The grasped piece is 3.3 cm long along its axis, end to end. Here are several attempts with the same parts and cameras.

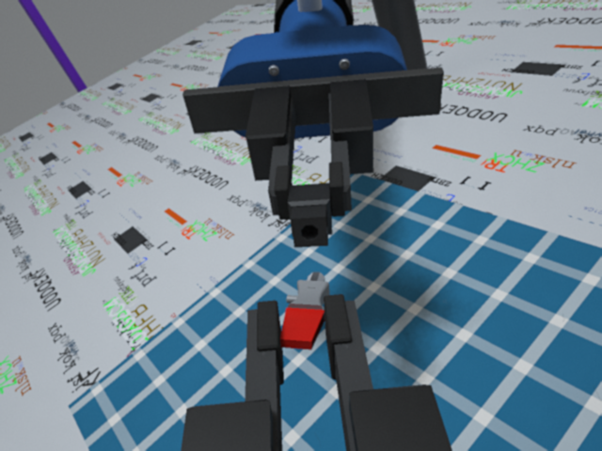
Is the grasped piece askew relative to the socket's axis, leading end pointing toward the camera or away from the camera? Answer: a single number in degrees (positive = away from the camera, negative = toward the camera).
+6.7
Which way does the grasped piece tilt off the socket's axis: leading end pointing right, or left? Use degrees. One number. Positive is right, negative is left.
+8.9
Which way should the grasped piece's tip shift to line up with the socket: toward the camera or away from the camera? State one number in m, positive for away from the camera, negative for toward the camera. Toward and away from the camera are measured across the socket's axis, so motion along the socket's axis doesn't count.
0.000

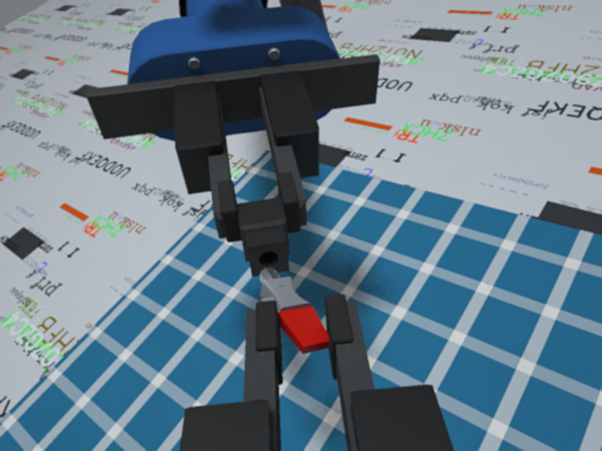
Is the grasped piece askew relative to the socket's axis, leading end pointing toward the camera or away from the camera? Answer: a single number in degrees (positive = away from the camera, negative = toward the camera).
+0.2
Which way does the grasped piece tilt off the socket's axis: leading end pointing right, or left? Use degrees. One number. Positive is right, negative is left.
-16.9
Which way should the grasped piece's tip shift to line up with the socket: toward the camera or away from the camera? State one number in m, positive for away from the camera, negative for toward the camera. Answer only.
0.000

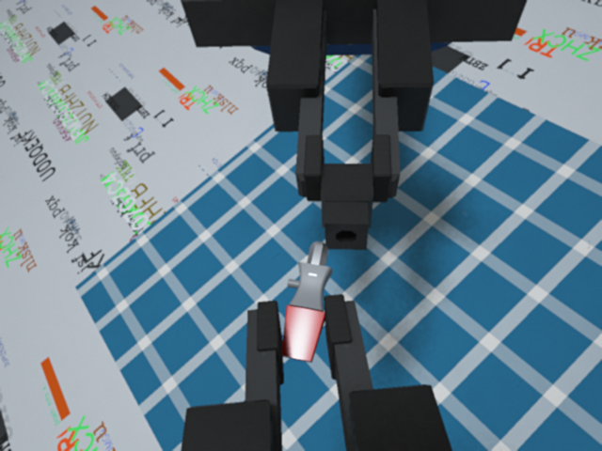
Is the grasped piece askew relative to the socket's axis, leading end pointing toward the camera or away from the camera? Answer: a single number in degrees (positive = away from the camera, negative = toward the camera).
-14.9
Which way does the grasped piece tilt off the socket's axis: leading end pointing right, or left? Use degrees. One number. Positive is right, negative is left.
+8.4
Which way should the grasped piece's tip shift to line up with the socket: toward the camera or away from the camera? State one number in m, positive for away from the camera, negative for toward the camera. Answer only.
0.000

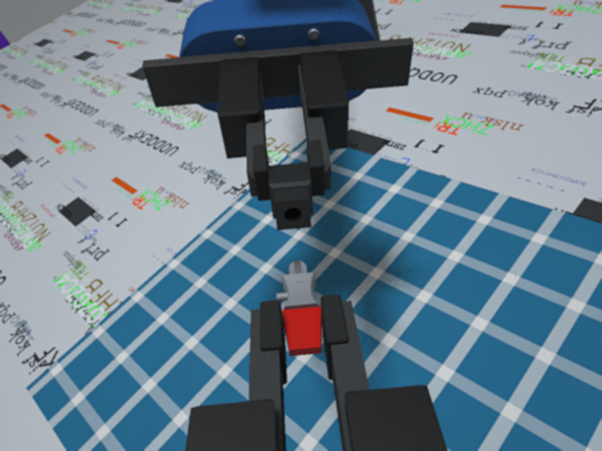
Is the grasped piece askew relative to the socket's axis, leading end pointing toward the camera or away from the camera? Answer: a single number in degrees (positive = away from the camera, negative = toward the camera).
0.0
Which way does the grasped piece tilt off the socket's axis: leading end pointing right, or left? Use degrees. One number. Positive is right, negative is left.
0.0
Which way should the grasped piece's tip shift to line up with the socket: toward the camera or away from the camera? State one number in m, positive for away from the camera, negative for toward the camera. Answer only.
0.000

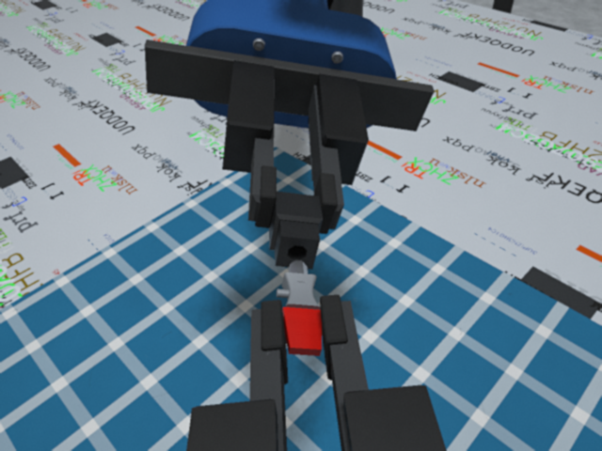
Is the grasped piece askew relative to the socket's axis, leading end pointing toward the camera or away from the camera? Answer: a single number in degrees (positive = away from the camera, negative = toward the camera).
-0.2
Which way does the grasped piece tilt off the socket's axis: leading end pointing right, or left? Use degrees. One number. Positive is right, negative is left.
0.0
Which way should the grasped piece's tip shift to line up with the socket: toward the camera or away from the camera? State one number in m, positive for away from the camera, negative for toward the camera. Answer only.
0.000

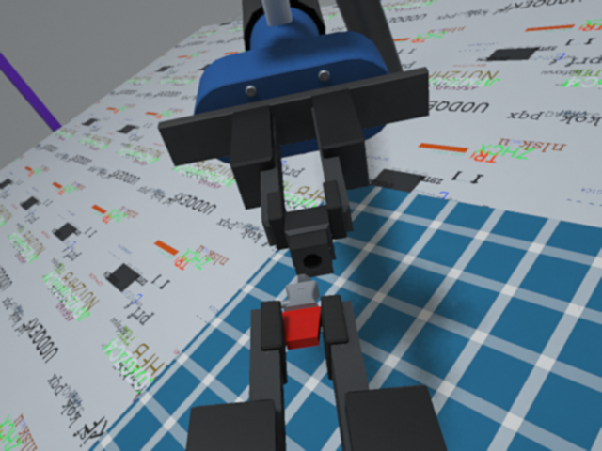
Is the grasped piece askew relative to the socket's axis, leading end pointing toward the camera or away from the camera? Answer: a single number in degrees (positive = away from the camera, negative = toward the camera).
+8.7
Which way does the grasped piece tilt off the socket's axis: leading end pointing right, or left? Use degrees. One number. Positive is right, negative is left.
+1.8
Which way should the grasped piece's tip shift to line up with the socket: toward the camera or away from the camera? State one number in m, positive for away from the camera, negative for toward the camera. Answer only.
-0.001

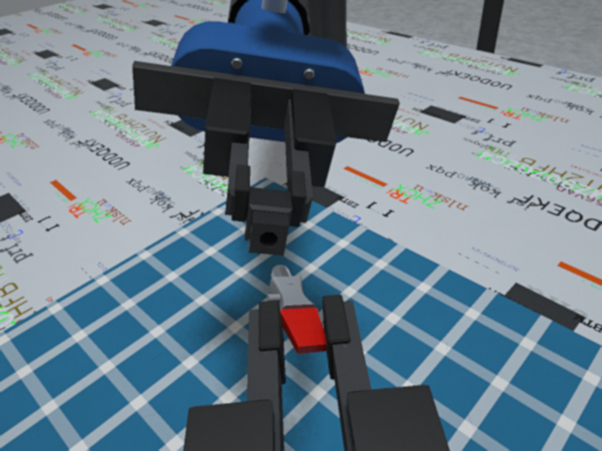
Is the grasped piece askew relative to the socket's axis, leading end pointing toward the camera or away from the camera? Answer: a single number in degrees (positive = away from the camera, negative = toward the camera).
-2.3
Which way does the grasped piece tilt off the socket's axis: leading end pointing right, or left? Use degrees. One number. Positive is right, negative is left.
-12.8
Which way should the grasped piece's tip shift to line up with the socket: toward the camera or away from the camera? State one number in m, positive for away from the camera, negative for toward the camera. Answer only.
+0.002

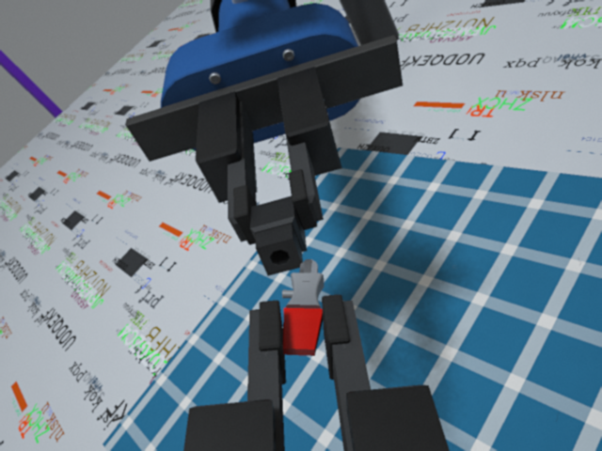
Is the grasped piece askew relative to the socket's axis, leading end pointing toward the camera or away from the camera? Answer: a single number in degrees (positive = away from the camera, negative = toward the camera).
-2.9
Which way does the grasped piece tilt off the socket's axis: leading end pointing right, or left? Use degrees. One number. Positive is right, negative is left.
+8.8
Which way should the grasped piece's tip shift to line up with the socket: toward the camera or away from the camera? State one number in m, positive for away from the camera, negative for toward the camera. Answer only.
+0.003
